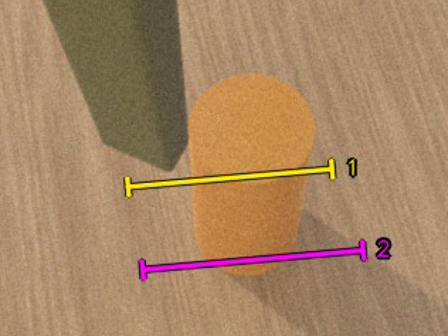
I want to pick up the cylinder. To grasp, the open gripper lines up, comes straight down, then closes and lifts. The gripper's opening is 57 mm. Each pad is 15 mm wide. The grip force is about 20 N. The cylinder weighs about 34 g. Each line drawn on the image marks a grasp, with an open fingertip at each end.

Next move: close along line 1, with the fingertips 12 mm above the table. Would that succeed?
Yes.
